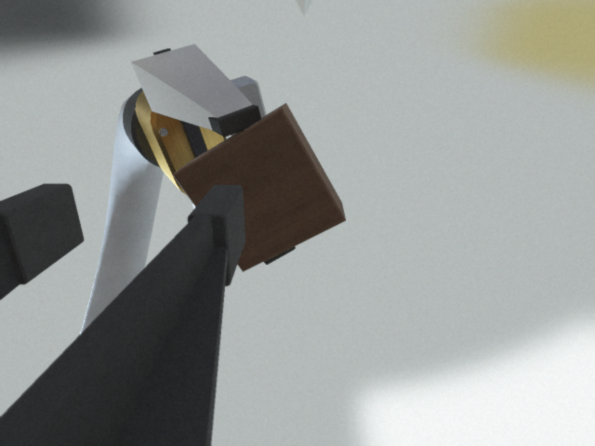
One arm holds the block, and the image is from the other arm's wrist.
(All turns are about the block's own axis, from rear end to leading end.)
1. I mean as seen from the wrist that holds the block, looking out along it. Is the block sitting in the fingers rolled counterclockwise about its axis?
no
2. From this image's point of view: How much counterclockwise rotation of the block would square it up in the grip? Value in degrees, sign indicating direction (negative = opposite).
-19
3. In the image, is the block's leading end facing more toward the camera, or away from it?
toward
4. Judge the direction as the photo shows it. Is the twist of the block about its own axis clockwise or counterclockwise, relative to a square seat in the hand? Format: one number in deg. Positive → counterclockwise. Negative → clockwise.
19
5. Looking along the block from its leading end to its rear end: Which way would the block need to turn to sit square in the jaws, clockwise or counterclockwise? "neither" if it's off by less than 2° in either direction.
clockwise
